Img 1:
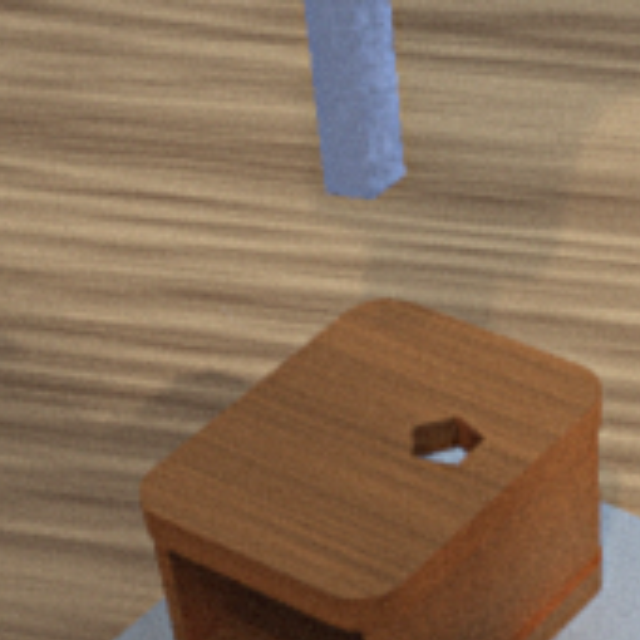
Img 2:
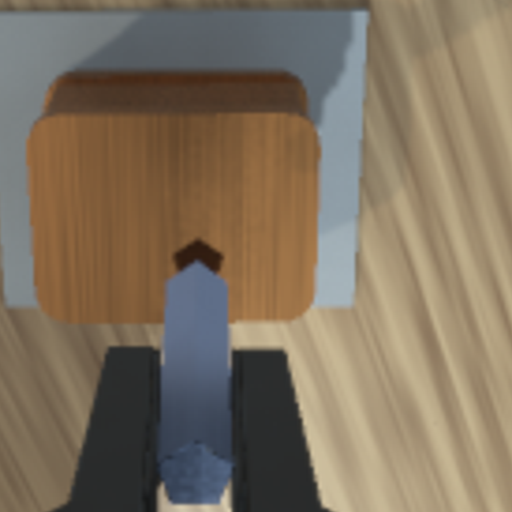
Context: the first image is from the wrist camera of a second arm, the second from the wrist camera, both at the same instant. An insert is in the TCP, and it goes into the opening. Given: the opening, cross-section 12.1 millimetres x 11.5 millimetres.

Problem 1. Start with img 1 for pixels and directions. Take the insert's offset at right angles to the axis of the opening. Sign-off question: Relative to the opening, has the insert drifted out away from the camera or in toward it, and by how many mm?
Out away from the camera, 7.4 mm
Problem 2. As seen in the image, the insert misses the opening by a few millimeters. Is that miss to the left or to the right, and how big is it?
To the left, 8.9 mm
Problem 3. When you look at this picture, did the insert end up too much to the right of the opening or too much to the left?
left
